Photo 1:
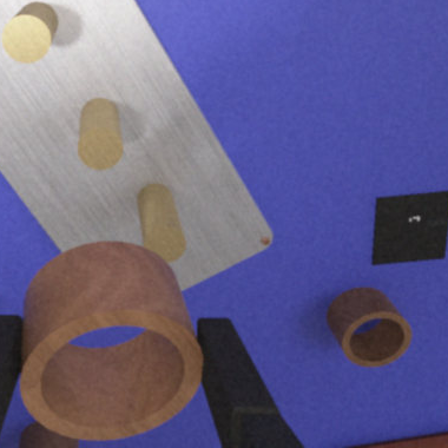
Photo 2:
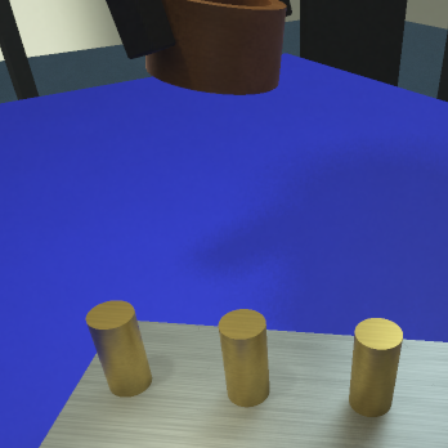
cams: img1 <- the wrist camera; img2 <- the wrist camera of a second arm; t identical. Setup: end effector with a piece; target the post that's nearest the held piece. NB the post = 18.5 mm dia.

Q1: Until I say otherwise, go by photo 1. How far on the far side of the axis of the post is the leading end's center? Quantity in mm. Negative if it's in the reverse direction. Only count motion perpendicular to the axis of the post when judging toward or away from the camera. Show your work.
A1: Photo 1: leading end at (102,303), post at (100,149)
Photo 2: leading end at (214,75), post at (242,323)
Let g be the gap along the axis, d the offset away from photo 1's camera, and s the offset to the right in photo 1
s ≈ -0.1 mm
In photo 1 it looks 35.5 mm out along the axis: 0.41 g + 0.91 d = 35.5
In photo 2 it looks 70.0 mm out along the axis: 0.77 g - 0.45 d + 0.45 s = 70.0
Solving: g = 90.1 mm, d = -1.6 mm
Answer: -1.6

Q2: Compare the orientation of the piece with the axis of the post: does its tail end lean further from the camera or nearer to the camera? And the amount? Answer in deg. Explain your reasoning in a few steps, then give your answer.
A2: Leading end at (102,303)
10 mm back along its center line: (107,339)
If it were straight, that would be at (103,336)
The difference has a component of 3.5 px further from the camera
At about 3.76 px/mm, that's 3.5 / 3.76 = 0.9 mm
Its tail end leans asin(0.9 / 10) = 5° that way, so its leading end points nearer to the camera
Answer: further, 5°

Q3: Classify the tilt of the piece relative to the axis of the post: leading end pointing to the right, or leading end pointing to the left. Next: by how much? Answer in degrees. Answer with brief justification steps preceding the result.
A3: Leading end at (102,303)
10 mm back along its center line: (107,339)
If it were straight, that would be at (103,336)
The difference has a component of 4.7 px to the right
At about 4.68 px/mm, that's 4.7 / 4.68 = 1.0 mm
Its tail end leans asin(1.0 / 10) = 6° that way, so its leading end points to the left
Answer: left, 6°
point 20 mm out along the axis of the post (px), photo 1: (100,172)
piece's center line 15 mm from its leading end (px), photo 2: (215,13)
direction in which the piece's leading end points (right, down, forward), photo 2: [-0.14, 0.78, 0.61]
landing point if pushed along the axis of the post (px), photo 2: (238,322)
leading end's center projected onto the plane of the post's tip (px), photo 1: (100,145)

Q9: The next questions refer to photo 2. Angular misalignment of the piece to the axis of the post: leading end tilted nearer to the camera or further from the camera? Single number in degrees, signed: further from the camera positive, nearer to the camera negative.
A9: 0
